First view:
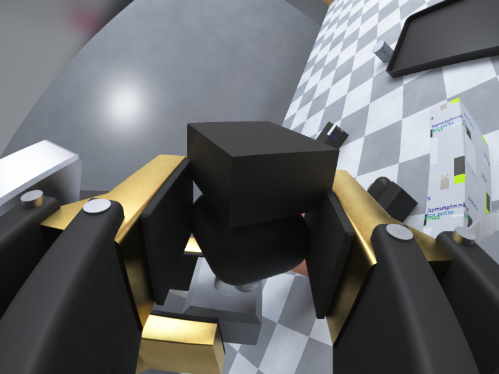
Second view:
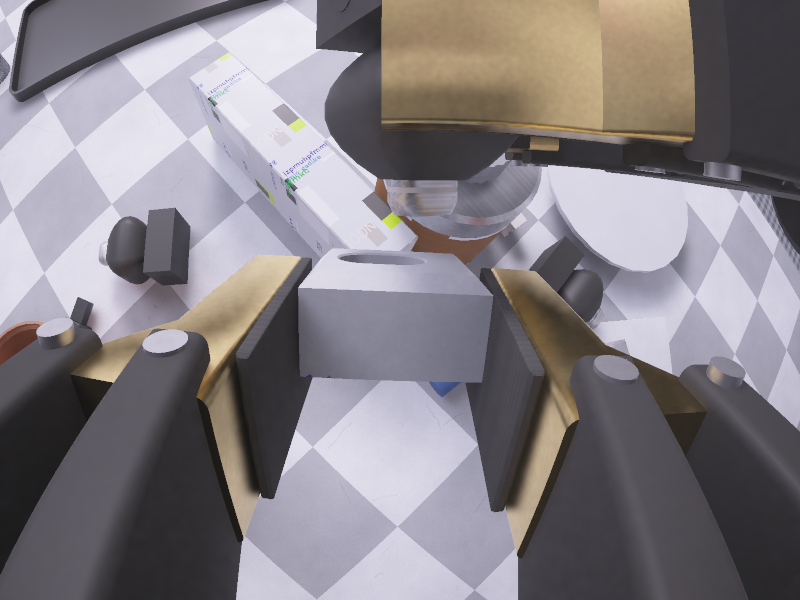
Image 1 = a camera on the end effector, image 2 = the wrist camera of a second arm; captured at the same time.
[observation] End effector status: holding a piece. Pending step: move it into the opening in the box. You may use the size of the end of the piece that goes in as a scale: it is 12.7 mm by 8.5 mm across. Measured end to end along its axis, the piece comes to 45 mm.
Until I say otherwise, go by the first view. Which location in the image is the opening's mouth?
[230, 279]

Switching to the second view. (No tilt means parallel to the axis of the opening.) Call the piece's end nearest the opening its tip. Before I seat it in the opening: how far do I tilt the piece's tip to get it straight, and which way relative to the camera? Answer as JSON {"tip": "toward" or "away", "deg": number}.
{"tip": "toward", "deg": 2}

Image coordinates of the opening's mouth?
[382, 258]

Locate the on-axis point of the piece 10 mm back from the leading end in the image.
[423, 157]

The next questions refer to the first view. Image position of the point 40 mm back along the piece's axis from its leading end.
[253, 152]

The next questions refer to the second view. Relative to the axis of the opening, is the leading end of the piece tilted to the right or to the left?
Right

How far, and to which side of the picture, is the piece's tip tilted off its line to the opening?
3° to the right

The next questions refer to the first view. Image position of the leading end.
[242, 280]

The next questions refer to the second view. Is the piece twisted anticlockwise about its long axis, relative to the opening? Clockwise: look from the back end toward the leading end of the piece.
Yes

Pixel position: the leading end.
[422, 213]

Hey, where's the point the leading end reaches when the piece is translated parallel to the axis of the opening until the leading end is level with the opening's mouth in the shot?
[420, 256]

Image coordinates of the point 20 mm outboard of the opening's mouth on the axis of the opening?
[388, 138]

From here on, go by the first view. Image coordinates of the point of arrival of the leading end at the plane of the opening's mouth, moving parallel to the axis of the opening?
[240, 295]

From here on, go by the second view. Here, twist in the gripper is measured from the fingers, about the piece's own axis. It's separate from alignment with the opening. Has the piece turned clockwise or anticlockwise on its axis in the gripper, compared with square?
Anticlockwise

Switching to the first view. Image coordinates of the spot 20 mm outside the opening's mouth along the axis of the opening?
[235, 233]

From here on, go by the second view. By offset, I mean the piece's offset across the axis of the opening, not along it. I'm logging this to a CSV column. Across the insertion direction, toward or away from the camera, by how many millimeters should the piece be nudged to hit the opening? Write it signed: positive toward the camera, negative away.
4

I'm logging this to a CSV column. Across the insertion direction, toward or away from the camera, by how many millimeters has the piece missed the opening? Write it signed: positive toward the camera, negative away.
-4
